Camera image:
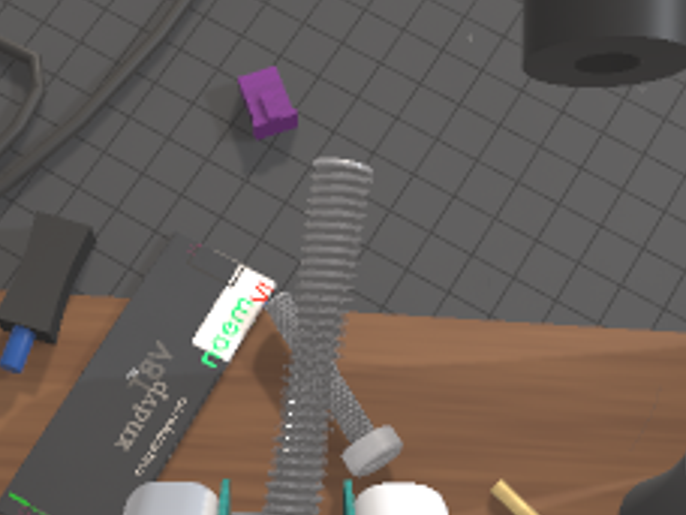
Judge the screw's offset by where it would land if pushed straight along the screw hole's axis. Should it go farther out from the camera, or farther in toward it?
Farther out from the camera, 4.4 mm.
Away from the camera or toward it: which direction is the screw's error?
Toward the camera.
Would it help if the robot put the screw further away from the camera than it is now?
Yes
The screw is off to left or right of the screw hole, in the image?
Left
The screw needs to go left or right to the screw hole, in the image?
Right
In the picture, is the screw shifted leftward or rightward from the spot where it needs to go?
It's shifted leftward.
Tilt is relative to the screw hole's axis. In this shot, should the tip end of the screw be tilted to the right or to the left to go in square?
It should be tilted to the left.
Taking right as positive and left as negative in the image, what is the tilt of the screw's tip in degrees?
8°
